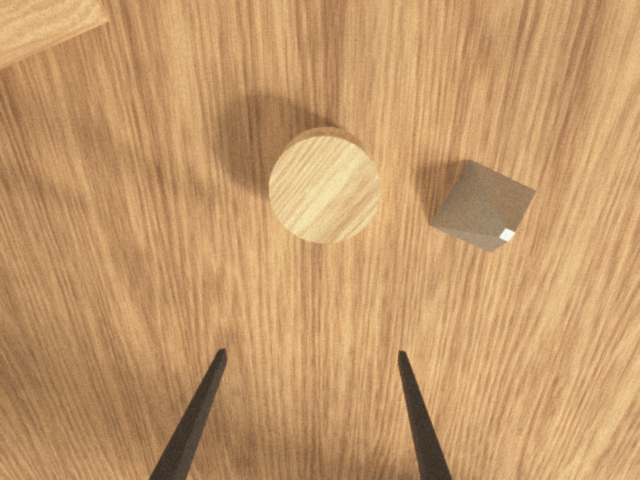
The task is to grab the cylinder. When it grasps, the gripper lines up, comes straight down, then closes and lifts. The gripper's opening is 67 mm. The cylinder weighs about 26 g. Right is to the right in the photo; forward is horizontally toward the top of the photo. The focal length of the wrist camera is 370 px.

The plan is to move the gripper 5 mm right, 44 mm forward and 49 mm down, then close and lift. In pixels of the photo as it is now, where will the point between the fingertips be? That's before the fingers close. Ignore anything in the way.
(327, 204)

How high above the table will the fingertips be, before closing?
16 mm

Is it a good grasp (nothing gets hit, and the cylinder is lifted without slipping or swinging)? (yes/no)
yes

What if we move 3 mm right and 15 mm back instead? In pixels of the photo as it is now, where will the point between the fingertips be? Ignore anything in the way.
(320, 382)

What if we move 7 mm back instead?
(311, 368)

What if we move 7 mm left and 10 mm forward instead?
(293, 335)

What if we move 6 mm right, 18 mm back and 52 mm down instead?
(329, 312)
